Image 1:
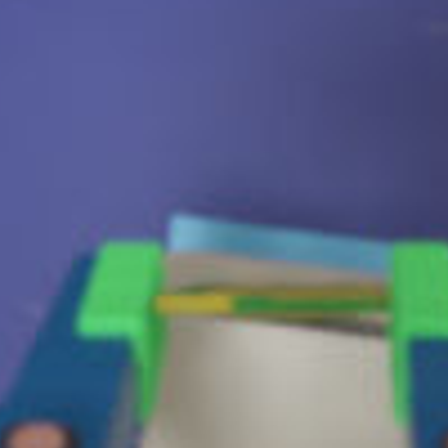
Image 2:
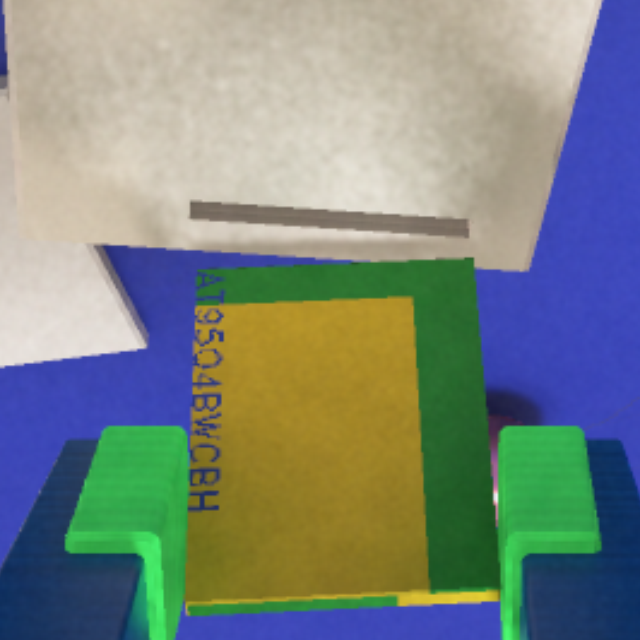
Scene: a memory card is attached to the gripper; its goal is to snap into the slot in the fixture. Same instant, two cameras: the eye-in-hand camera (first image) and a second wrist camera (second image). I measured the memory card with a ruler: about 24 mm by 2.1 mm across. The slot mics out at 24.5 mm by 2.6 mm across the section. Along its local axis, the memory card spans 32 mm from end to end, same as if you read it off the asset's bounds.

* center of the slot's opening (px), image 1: x=300, y=319
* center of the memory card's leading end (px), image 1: x=296, y=293
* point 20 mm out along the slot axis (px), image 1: x=291, y=330
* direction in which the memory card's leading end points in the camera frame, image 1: [0.05, 0.13, 0.99]
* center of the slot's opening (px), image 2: x=331, y=219
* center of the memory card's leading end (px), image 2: x=336, y=269
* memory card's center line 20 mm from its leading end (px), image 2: x=340, y=467
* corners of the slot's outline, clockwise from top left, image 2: x=190, y=200, x=473, y=219, x=468, y=237, x=189, y=219
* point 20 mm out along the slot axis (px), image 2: x=326, y=413
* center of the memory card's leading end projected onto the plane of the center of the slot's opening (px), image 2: x=336, y=244
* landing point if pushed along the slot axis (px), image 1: x=297, y=292
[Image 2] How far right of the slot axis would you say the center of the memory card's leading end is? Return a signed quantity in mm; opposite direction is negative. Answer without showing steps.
0.5
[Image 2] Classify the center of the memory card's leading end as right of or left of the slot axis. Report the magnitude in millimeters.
right, 0.5 mm
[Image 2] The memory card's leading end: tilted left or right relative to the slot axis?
left
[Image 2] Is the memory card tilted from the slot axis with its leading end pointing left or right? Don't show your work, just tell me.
left
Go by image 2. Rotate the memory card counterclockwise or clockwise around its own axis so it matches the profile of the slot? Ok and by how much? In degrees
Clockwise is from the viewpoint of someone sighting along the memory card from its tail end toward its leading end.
clockwise, 7°
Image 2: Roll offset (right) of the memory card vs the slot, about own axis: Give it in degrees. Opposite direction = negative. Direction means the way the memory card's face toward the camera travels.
-7
